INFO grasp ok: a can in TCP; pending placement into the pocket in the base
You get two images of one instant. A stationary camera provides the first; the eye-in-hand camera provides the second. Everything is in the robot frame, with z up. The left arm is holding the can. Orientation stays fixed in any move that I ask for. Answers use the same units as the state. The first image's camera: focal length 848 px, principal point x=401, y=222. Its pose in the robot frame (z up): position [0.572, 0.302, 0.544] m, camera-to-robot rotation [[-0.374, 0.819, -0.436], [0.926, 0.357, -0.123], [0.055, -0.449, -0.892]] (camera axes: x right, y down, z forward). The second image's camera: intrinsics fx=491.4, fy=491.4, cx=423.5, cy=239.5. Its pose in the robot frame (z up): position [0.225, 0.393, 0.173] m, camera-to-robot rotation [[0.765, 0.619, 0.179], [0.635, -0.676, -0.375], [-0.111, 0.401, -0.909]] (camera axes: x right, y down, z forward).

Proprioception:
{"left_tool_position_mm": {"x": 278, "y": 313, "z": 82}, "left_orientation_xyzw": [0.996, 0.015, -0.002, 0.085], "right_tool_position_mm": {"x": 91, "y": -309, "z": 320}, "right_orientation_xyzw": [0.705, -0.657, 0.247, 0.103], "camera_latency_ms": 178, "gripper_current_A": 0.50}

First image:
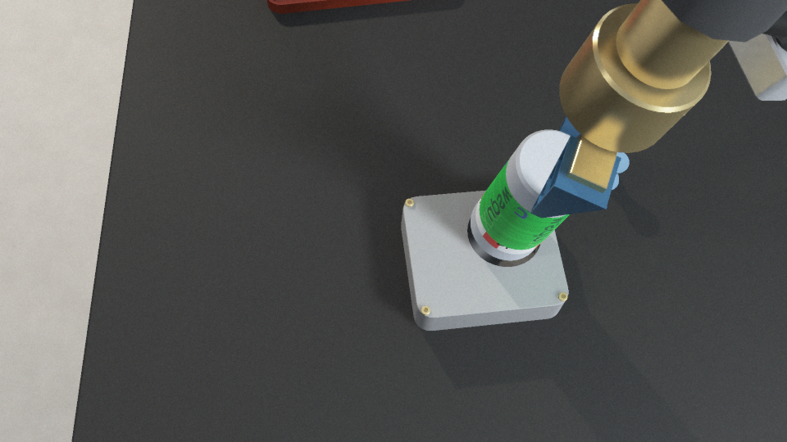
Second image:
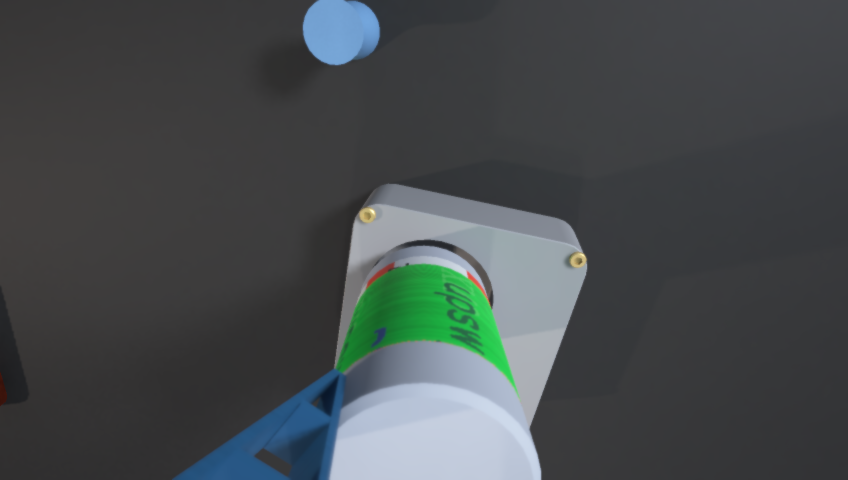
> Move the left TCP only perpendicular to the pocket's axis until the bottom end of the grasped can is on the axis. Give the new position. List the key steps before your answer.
Now at {"x": 278, "y": 313, "z": 82}
Move by {"x": 1, "y": 1, "z": 0}
x: 278 + 1 = 279
y: 313 + 1 = 314
z: 82 + 0 = 82
Answer: {"x": 279, "y": 314, "z": 82}

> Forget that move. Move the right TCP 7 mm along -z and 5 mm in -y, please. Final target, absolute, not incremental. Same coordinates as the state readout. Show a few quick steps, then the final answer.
Now at {"x": 91, "y": -309, "z": 320}
Move by {"x": 0, "y": -5, "z": -7}
x: 91 + 0 = 91
y: -309 - 5 = -314
z: 320 - 7 = 313
Answer: {"x": 91, "y": -314, "z": 313}
